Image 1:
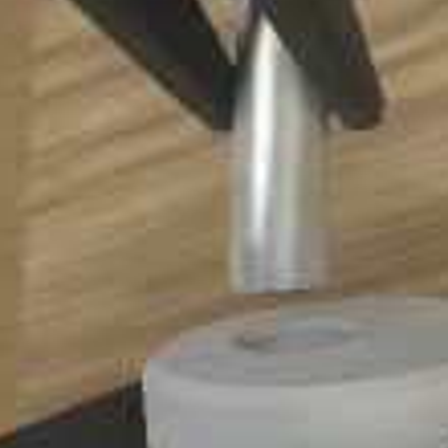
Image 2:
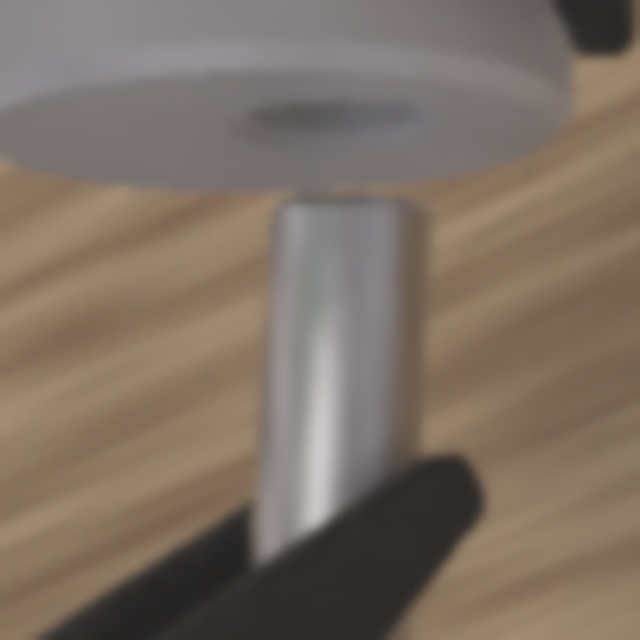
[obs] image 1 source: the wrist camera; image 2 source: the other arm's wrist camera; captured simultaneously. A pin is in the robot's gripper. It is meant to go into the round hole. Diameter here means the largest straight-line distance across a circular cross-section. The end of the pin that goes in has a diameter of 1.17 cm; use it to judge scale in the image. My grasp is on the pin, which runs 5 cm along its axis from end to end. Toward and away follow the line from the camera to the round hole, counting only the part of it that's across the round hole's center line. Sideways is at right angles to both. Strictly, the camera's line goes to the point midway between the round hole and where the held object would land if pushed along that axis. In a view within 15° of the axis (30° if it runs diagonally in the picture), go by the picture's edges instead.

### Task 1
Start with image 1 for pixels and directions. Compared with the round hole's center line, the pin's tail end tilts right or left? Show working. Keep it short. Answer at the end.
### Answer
Leading end at (276, 284)
20 mm back along its center line: (282, 129)
If it were straight, that would be at (267, 128)
The difference has a component of 15.7 px right
At about 8.54 px/mm, that's 15.7 / 8.54 = 1.8 mm
Its tail end leans asin(1.8 / 20) = 5° that way, so its leading end points left
=> Right
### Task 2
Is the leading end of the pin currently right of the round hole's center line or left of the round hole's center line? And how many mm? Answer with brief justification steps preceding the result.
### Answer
Leading end at (276, 284), round hole at (298, 334)
Gap along the axis ≈ 6.5 mm
Pushed straight in, it lands at (279, 334)
Its miss has a component of 18.7 px left
Scale that way ≈ 8.35 px/mm
Offset = 18.7 / 8.35 = 2.2 mm
=> Left, 2.2 mm
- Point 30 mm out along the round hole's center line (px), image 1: (284, 100)
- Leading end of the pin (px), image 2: (353, 203)
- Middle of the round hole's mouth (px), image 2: (336, 126)
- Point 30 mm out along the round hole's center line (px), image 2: (339, 521)
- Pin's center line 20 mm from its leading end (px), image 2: (338, 472)
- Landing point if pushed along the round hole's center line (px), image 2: (352, 119)
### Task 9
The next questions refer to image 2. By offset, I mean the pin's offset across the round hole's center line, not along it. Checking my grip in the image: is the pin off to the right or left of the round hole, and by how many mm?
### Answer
Right, 1.2 mm
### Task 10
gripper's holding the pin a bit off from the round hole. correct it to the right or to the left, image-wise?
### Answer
to the left
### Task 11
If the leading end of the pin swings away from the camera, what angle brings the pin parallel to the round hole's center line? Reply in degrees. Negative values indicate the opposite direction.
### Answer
5
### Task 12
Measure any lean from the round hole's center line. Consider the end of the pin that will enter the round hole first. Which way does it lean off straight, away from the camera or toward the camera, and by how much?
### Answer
Toward the camera, 5°
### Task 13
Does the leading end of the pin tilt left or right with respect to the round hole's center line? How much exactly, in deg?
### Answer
Right, 3°
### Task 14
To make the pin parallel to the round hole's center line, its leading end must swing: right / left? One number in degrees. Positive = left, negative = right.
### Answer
3
